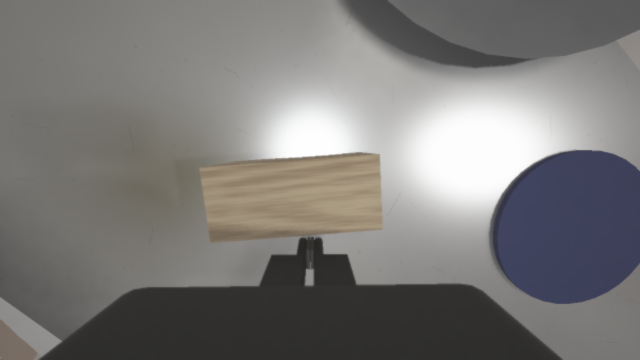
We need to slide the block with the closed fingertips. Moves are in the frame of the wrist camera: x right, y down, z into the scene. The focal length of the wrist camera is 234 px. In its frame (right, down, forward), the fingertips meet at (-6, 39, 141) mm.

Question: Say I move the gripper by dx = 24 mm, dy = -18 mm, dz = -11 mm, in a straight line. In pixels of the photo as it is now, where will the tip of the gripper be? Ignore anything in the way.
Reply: (352, 218)

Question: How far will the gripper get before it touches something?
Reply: About 19 mm

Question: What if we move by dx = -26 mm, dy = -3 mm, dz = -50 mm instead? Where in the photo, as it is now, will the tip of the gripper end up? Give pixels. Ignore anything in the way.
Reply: (240, 272)
